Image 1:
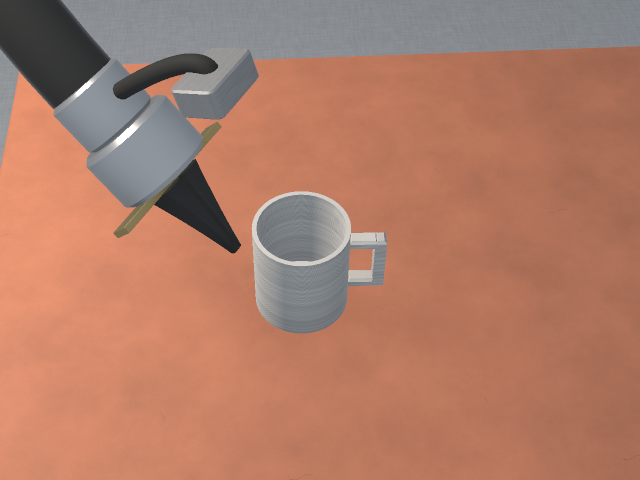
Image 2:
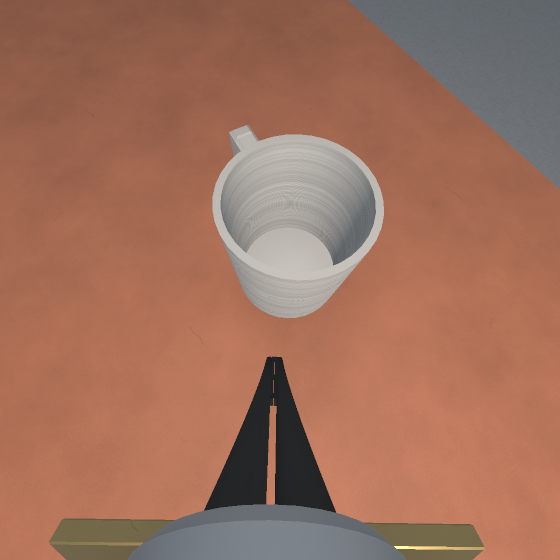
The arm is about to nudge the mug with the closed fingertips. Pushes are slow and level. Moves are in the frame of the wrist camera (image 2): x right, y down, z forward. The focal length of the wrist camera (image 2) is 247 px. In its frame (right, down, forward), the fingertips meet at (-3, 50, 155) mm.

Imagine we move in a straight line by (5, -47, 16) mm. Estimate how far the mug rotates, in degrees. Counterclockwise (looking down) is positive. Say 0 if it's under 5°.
0
